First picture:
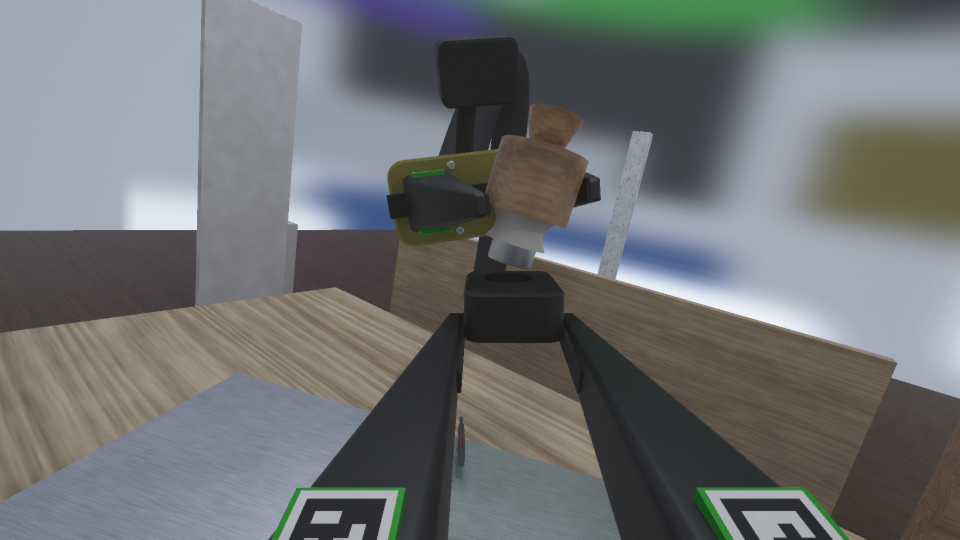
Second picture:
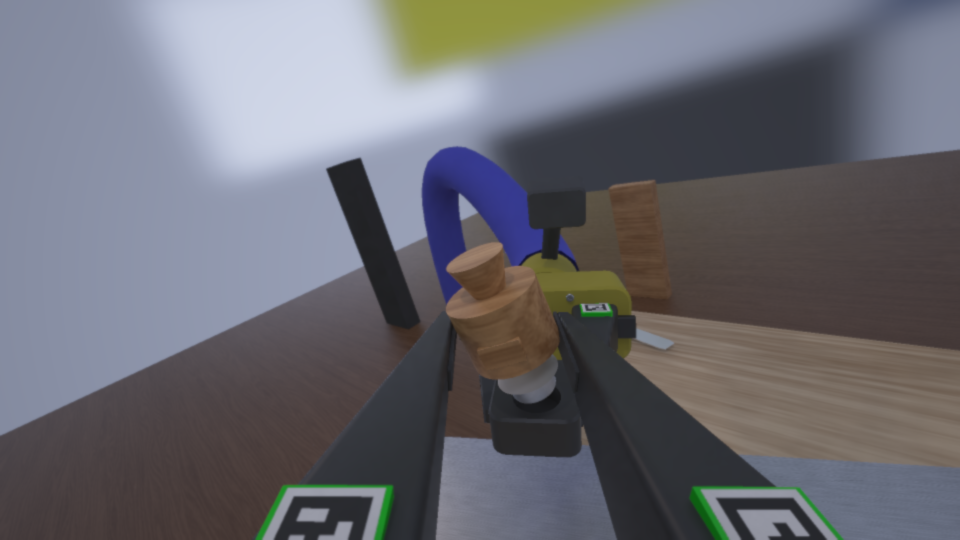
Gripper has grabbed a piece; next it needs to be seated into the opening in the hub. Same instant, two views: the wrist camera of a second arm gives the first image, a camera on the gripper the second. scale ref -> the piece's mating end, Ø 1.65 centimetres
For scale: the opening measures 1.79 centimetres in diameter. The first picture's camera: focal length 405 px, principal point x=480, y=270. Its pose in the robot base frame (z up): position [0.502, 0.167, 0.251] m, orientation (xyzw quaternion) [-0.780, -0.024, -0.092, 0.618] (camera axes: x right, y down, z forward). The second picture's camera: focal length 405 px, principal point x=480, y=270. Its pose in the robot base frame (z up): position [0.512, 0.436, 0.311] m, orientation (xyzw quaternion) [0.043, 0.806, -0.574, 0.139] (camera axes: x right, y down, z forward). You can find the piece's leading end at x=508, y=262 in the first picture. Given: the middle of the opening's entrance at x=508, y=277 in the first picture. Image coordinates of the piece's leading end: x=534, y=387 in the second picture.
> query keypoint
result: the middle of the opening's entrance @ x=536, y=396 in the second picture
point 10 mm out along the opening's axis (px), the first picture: x=508, y=250
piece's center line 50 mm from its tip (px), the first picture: x=552, y=127
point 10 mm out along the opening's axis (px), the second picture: x=534, y=373
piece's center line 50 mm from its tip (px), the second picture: x=479, y=268
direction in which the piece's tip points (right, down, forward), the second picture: [0.40, 0.86, 0.32]
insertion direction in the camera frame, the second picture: [0.11, 0.93, 0.36]
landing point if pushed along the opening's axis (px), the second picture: x=535, y=399
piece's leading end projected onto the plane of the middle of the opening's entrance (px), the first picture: x=508, y=276
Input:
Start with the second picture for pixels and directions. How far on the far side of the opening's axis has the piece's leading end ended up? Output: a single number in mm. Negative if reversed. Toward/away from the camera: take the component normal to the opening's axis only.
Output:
-1.7
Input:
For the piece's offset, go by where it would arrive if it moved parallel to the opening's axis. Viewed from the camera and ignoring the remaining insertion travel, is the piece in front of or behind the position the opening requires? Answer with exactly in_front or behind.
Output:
in_front
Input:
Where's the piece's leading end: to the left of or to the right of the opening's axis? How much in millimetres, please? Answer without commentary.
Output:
left, 0.4 mm
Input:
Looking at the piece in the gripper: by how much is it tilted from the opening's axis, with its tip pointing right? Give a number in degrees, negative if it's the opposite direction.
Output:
17.2
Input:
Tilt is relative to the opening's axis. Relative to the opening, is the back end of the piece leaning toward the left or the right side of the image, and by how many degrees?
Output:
Toward the left side, 17.2 degrees
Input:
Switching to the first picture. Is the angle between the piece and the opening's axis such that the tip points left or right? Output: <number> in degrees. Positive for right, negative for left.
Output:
-16.9
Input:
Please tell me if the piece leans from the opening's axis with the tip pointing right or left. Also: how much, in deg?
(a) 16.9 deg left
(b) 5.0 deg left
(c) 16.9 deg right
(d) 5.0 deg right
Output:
a
